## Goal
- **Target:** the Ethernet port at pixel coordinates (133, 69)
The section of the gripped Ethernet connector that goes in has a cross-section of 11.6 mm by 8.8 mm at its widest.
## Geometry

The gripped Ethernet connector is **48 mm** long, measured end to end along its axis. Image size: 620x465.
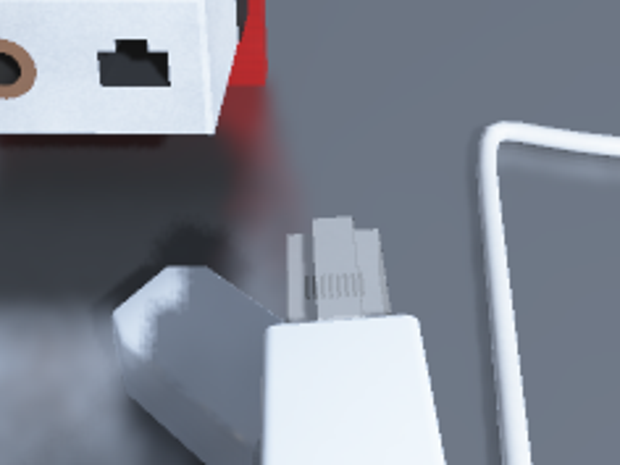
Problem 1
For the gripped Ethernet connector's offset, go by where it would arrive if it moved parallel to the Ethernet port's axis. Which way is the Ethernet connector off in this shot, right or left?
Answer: It's off to the right.

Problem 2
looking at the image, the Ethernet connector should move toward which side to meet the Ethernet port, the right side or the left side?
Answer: the left side

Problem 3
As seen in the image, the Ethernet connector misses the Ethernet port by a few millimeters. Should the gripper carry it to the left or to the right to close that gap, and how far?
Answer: To the left, 35 mm

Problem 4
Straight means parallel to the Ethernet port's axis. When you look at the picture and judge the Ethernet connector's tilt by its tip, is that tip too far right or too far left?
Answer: The tip is too far left.

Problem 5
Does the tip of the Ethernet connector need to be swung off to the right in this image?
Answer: Yes.

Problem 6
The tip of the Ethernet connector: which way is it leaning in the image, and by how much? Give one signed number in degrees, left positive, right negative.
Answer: 5°
